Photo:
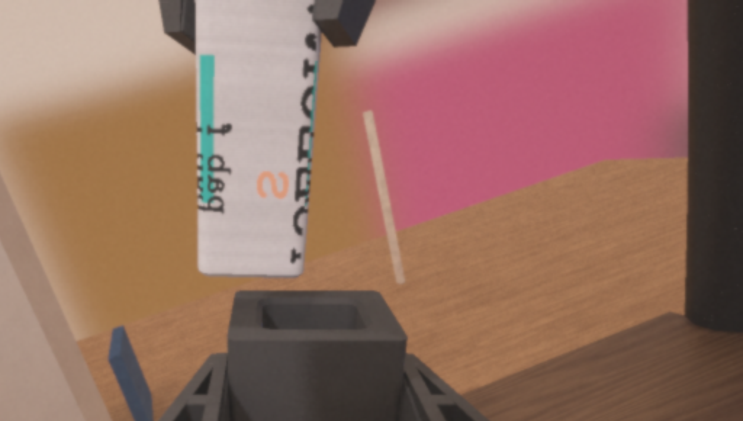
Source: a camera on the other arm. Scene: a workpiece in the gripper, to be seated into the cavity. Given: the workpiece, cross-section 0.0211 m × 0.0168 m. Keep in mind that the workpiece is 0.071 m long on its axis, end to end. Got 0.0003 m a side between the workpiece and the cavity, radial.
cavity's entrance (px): (311, 312)
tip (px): (250, 266)
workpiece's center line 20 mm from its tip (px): (253, 167)
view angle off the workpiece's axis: 73°
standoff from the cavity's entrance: 10 mm
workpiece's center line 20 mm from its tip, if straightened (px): (248, 166)
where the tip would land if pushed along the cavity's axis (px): (250, 310)
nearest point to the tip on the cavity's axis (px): (313, 267)
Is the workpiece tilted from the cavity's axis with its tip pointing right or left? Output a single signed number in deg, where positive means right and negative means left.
-3
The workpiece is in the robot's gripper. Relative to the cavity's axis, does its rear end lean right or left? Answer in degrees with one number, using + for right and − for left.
3
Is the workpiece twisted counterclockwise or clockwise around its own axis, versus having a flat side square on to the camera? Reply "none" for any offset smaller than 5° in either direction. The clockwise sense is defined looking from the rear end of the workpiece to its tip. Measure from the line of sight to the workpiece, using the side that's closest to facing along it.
none
